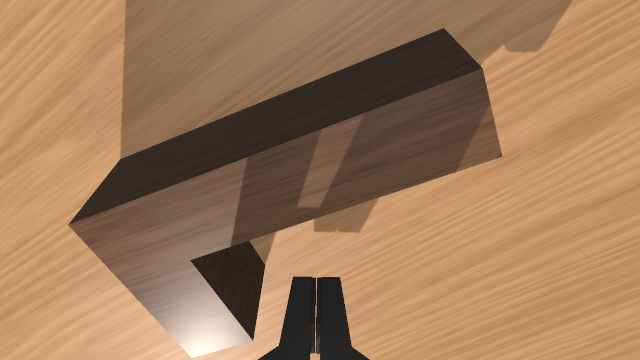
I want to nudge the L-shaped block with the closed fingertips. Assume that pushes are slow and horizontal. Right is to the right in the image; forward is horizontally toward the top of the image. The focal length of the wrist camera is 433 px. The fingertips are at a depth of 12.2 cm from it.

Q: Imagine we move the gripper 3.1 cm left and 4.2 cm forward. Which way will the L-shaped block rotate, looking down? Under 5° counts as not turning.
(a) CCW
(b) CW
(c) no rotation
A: b

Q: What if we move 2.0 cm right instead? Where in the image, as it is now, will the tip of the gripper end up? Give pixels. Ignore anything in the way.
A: (388, 291)
